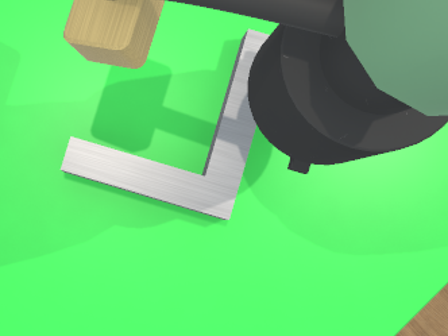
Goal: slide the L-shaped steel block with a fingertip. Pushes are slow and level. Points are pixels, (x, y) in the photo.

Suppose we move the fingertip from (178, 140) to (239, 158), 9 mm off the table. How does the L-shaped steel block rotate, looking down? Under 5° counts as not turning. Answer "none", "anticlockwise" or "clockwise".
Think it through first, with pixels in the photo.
In the photo, it goes mostly right.
The center of mass is at (192, 146).
The push's line passes through the center of mass.
Pushing right, through the center of mass, slides it with almost no turn.
Answer: none
